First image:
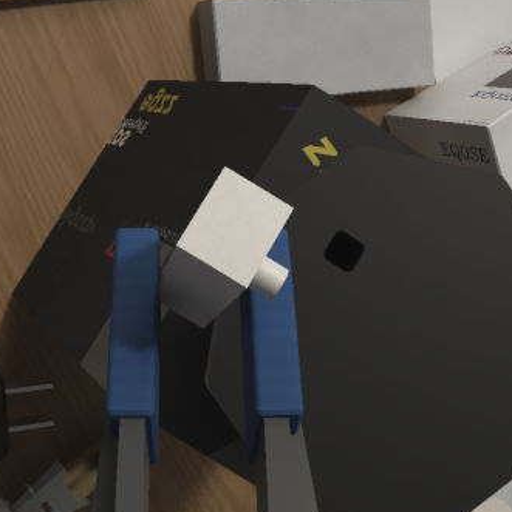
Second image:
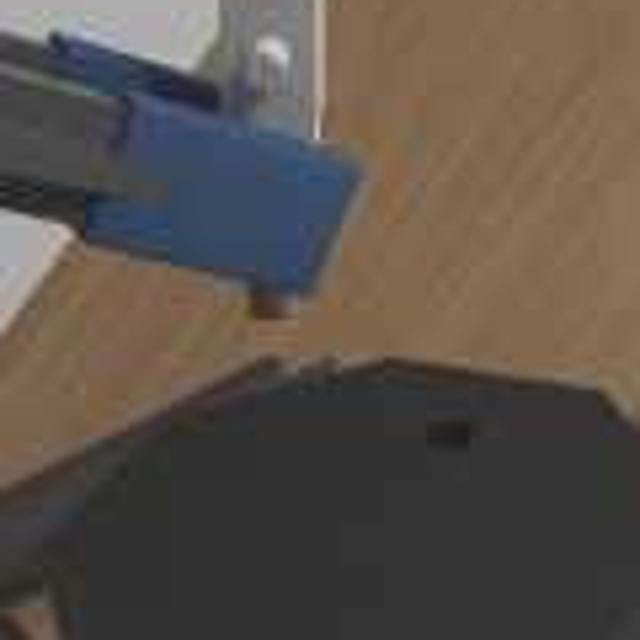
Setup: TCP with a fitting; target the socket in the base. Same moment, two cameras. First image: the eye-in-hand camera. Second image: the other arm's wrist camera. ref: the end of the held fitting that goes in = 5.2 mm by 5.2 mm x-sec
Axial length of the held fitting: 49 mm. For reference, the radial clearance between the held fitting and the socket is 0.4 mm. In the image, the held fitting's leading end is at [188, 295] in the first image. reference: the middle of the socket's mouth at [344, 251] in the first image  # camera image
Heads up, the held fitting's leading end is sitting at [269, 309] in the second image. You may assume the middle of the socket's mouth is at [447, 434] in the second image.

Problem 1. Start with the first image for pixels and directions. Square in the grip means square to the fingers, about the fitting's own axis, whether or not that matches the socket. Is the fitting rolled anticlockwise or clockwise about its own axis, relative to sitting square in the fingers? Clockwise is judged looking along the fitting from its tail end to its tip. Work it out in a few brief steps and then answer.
Across its tip, its midline runs from [175, 287] to [201, 302]
Square in the fingers, that would run from [173, 294] to [203, 295]
So it's rolled about 31° clockwise
Answer: clockwise

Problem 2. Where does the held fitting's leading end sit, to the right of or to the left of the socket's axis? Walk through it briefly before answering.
Tip at [188, 295], socket at [344, 251]
Gap along the axis ≈ 7.4 mm
Pushed straight in, it lands at [188, 296]
Its miss has a component of 156.8 px to the left
Scale that way ≈ 5.5 px/mm
Offset = 156.8 / 5.5 = 28.5 mm
Answer: left

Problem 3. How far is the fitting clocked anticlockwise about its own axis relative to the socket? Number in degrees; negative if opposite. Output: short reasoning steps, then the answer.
Across its tip, its midline runs from [175, 287] to [201, 302]
Matched to the socket, that would run from [175, 286] to [201, 303]
So it's rolled about 1° anticlockwise
Answer: +1

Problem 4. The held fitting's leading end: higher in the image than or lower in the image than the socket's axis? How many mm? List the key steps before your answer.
Tip at [188, 295], socket at [344, 251]
Gap along the axis ≈ 7.4 mm
Pushed straight in, it lands at [188, 296]
Its miss has a component of 45.3 px toward the bottom of the picture
Scale that way ≈ 5.51 px/mm
Offset = 45.3 / 5.51 = 8.2 mm
Answer: 8.2 mm lower

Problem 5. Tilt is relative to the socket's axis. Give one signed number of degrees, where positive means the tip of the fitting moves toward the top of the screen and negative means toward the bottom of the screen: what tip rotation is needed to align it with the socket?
7

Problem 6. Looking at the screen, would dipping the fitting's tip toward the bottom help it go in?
No
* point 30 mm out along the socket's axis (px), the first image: [383, 234]
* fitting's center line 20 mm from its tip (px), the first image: [203, 273]
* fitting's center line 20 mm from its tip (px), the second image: [270, 165]
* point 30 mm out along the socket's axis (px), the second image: [415, 211]
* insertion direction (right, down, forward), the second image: [0.03, 0.81, 0.59]
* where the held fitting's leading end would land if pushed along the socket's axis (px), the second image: [279, 360]
